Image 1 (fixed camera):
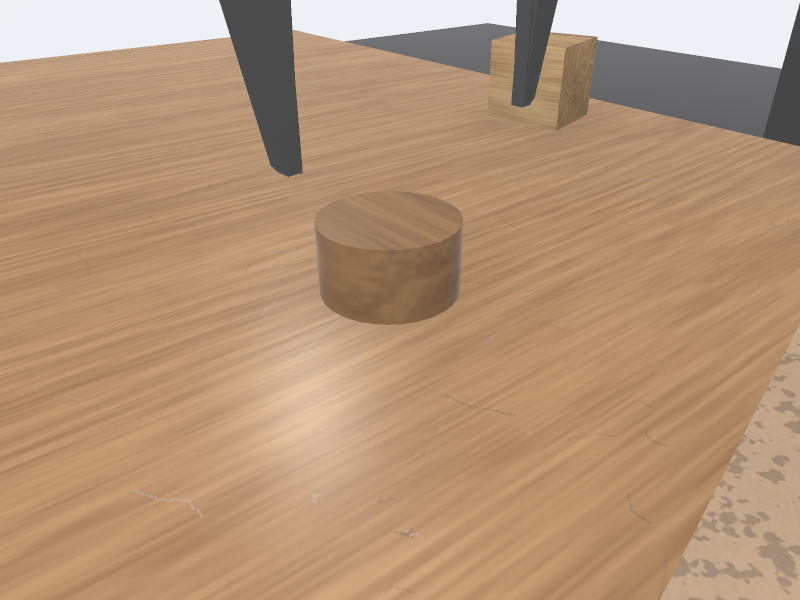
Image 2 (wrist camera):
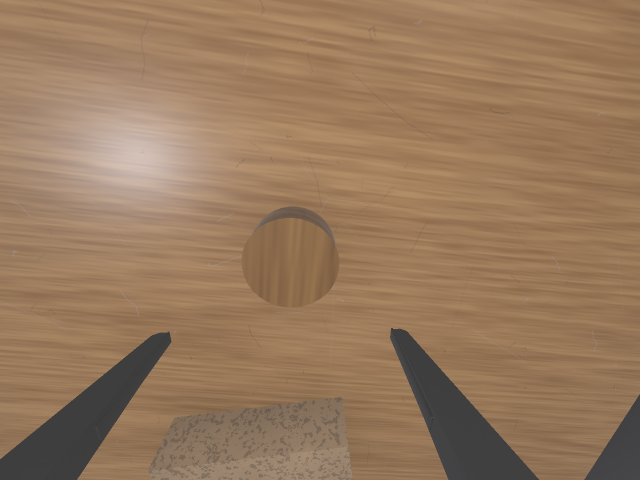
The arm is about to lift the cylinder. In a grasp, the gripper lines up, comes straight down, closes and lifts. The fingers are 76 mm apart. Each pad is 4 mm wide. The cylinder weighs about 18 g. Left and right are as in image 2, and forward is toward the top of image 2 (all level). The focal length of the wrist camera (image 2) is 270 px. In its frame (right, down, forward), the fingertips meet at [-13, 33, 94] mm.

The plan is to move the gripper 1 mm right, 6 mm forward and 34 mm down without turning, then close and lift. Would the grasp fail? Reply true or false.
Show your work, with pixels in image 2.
Open fingertips: [207, 275] and [373, 273]
Their height above the table: 15 mm
Way in: clear.
The fingers overlap it by 7 mm from their tips.
Width at the pads: 39 mm
Once gripped, the pads press on it about 20° from head-on.
Weight: about 18 g
Center of mass: [292, 255], 8 mm horizontally from the middle of where it's gripped
The pads can hold that.
Answer: false

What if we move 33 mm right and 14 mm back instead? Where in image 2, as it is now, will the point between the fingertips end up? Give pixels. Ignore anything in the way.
[374, 365]

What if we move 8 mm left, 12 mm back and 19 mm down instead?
[268, 329]

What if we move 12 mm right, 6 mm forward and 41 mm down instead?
[314, 268]

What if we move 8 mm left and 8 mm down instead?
[262, 321]
